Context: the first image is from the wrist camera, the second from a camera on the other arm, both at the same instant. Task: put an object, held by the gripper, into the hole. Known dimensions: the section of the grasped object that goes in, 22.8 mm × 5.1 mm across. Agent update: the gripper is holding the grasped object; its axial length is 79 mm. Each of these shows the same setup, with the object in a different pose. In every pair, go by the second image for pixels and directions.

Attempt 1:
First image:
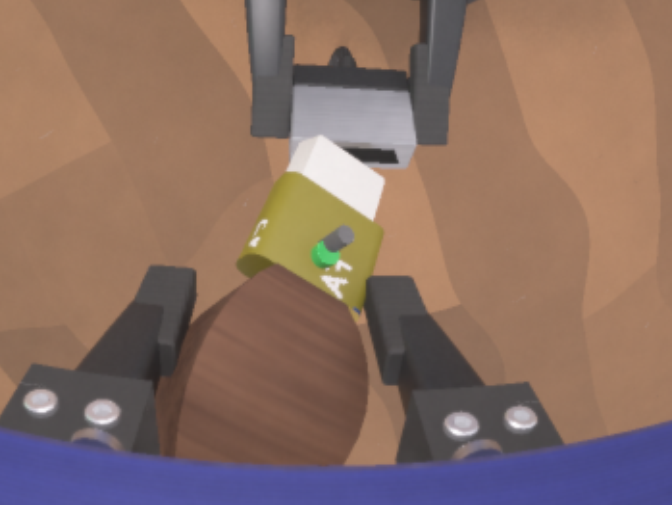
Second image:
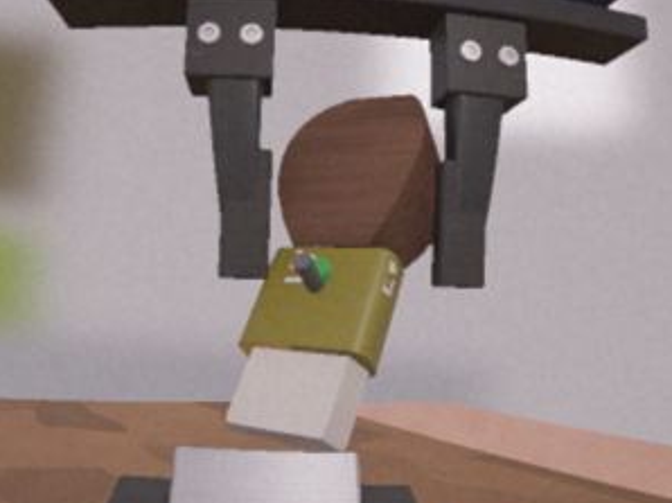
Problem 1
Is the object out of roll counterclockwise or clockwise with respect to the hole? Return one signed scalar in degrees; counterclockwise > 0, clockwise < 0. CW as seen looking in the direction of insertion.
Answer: -26

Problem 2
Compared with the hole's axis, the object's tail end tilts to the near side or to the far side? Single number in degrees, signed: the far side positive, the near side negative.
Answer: -9

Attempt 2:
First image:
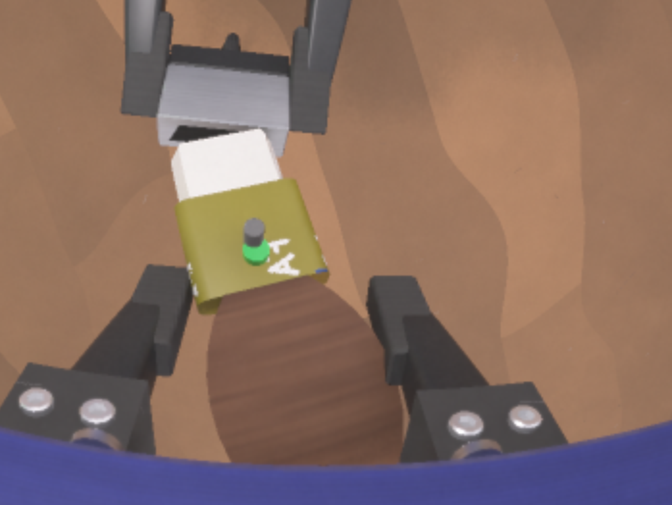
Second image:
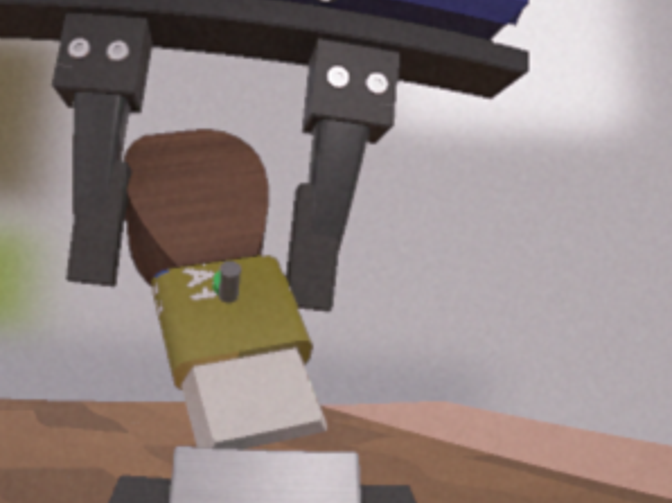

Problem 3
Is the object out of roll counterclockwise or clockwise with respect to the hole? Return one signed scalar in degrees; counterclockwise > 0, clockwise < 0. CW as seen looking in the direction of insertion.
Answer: 4

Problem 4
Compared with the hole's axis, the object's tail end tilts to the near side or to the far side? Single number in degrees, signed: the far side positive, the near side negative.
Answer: 0
